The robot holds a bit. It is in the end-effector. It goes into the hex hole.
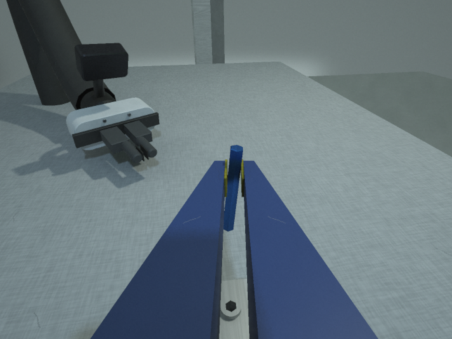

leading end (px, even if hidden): [228, 227]
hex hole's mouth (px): [230, 306]
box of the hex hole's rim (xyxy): [225, 300, 236, 311]
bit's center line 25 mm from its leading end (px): [231, 193]
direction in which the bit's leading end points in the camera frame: [-0.09, 0.87, 0.48]
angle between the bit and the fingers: 91°
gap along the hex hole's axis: 52.0 mm
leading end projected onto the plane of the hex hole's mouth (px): [228, 284]

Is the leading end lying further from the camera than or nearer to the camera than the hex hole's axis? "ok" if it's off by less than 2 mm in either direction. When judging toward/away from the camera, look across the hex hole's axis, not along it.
further

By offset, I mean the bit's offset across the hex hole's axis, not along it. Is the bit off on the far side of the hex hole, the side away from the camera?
Yes

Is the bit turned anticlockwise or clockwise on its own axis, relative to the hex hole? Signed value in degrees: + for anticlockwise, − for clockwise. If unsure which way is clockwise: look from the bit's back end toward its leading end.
-6

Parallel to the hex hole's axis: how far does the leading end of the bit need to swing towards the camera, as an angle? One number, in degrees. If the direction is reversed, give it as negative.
0

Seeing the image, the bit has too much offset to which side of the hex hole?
The left

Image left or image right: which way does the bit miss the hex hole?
Image left
